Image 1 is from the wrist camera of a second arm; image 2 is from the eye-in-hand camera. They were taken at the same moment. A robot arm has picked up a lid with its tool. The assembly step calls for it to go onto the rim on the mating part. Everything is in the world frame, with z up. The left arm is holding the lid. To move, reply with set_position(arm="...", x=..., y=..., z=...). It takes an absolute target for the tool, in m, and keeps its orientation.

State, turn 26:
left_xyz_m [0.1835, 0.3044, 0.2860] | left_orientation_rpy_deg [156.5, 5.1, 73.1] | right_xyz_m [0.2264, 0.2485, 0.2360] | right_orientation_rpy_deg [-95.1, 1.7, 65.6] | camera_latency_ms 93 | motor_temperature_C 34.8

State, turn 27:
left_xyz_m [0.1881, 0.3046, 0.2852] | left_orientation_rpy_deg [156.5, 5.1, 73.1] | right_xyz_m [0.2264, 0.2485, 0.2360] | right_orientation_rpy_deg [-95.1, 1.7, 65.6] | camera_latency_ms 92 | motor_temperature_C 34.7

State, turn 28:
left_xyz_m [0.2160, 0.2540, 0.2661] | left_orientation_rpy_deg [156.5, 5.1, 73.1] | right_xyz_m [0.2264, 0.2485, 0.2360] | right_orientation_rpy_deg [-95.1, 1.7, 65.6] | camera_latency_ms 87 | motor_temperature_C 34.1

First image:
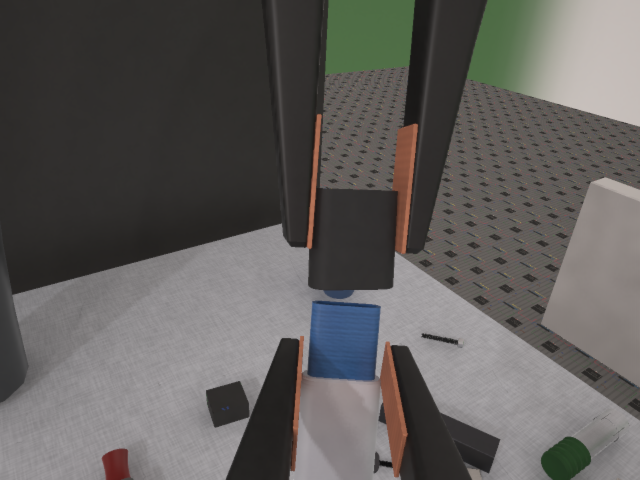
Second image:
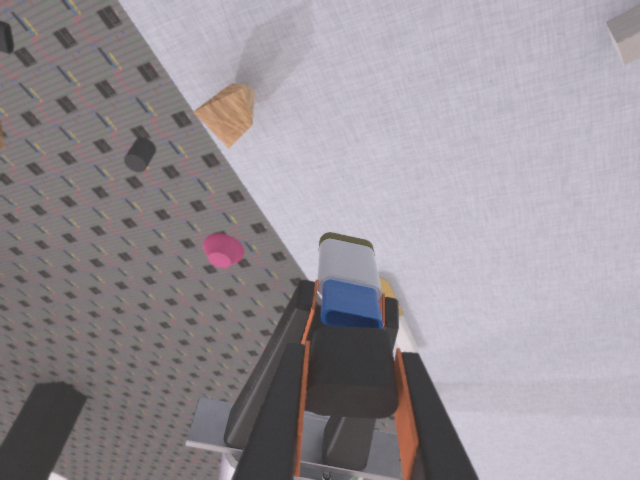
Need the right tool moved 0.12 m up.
set_position(arm="right", x=0.2264, y=0.2485, z=0.3560)
